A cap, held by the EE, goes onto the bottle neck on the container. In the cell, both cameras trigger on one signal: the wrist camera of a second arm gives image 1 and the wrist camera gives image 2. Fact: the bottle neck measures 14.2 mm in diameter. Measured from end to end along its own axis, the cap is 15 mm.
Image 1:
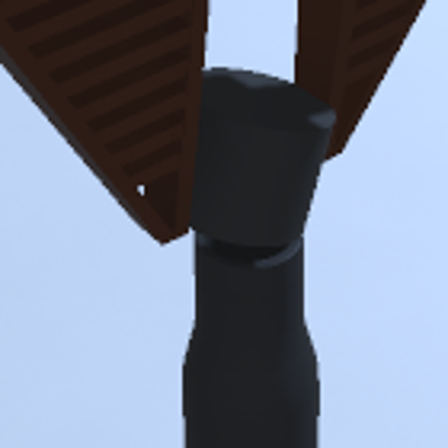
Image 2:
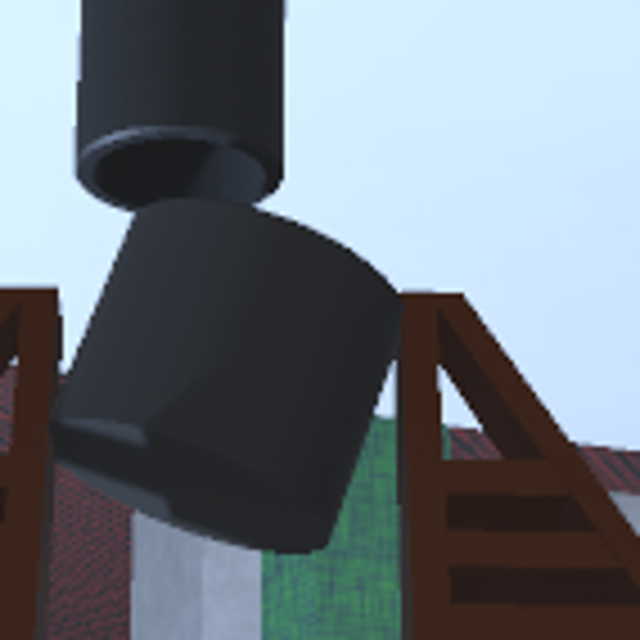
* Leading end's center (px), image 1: (230, 212)
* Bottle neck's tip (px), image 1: (248, 234)
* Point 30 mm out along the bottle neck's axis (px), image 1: (244, 33)
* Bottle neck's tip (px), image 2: (179, 177)
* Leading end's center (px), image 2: (268, 272)
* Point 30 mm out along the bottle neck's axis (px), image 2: (167, 618)
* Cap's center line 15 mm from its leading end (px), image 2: (186, 484)
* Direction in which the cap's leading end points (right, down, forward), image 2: [0.34, -0.86, 0.37]
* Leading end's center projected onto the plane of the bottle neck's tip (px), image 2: (268, 153)
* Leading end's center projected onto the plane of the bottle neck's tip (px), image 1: (231, 266)
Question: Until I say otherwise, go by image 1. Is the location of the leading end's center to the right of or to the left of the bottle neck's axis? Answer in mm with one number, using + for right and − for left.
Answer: -2.1
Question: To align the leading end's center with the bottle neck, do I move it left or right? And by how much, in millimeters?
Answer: Right, 2.1 mm
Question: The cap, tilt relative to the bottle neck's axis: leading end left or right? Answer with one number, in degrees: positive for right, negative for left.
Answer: -15
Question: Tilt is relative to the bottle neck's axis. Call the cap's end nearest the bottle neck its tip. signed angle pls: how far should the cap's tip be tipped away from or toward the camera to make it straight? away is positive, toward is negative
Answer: +12°
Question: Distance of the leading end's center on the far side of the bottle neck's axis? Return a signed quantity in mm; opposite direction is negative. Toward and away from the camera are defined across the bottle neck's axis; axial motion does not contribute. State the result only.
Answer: -6.7
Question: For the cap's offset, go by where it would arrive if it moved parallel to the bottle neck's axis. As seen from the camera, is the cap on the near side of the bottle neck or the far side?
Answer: near
